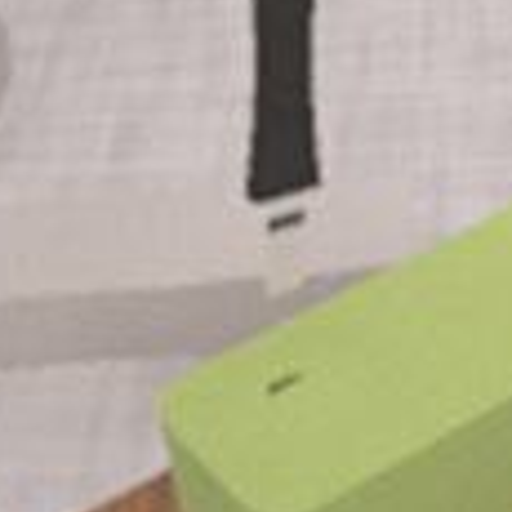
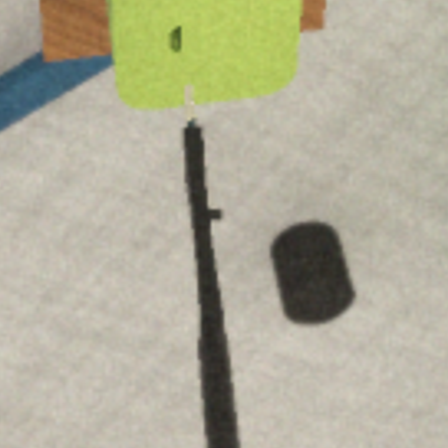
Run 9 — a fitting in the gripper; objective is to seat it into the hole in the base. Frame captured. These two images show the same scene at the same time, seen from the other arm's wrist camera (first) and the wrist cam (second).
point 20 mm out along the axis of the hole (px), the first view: (259, 233)
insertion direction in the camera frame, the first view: [0.06, 0.75, 0.65]
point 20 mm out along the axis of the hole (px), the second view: (196, 155)
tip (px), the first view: (283, 288)
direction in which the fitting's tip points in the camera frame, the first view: [-0.04, 0.86, 0.52]
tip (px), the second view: (188, 97)
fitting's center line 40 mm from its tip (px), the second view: (213, 349)
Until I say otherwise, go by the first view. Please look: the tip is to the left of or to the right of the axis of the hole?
right
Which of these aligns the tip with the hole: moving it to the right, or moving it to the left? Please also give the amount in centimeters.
left, 0.15 cm
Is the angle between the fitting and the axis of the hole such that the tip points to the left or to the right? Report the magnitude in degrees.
left, 7°
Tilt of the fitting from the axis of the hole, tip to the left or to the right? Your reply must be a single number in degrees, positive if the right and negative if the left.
-7
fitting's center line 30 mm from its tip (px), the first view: (283, 7)
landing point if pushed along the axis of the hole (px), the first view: (296, 376)
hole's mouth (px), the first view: (282, 383)
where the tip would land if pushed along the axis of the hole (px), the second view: (175, 30)
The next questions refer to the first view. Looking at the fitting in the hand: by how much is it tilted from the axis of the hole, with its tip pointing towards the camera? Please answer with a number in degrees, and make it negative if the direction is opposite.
9
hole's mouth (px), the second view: (175, 40)
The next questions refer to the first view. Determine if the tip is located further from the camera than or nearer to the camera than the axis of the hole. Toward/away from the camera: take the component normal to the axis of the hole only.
further
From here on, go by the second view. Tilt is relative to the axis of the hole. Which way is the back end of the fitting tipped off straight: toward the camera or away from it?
The back end is tipped toward the camera.
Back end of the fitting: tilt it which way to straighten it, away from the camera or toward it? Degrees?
Away from the camera, 11°
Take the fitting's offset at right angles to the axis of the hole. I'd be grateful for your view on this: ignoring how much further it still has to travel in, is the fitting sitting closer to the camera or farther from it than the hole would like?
closer
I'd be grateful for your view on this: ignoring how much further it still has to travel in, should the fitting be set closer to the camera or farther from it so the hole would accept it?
farther
